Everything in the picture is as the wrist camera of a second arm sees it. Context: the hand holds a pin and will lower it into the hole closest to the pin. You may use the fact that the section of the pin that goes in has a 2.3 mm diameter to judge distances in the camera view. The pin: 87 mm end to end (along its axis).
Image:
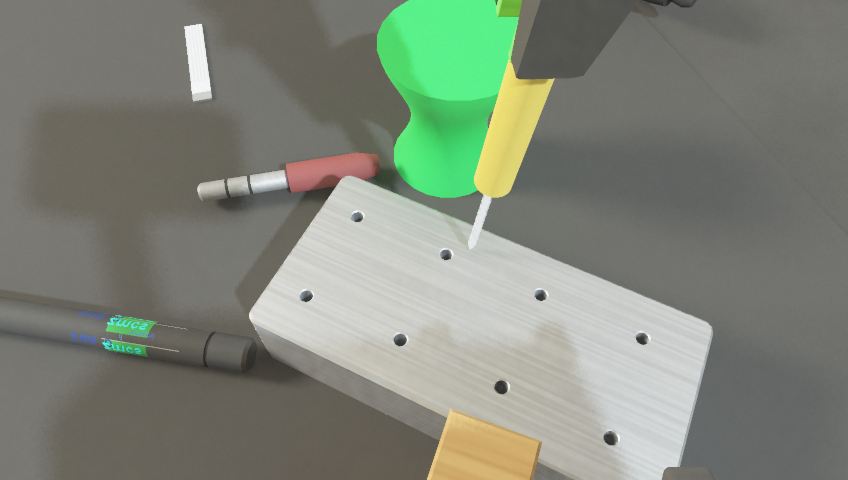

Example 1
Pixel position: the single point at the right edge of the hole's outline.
(452, 255)

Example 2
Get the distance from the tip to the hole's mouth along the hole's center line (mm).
1

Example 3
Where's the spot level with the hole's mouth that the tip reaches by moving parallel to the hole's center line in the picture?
(469, 250)

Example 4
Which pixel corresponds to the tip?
(469, 249)

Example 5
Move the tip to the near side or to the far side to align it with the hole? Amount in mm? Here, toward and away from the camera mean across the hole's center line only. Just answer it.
2 mm to the near side

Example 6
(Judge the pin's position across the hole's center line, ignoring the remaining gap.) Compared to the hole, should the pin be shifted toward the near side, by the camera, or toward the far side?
Toward the near side, 2 mm.

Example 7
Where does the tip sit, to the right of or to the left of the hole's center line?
Right

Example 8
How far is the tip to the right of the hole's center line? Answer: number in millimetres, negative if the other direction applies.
6

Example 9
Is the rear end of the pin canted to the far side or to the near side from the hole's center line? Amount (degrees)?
1° to the near side

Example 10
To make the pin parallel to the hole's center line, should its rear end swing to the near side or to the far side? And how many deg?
1° to the far side

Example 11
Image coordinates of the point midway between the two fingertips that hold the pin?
(533, 36)

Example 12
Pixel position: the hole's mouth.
(446, 254)

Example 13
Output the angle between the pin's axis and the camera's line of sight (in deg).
30

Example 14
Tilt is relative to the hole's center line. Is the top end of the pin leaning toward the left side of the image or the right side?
Right side

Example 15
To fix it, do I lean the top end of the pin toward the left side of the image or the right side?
Left side

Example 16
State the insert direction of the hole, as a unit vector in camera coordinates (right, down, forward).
[-0.02, 0.51, 0.86]
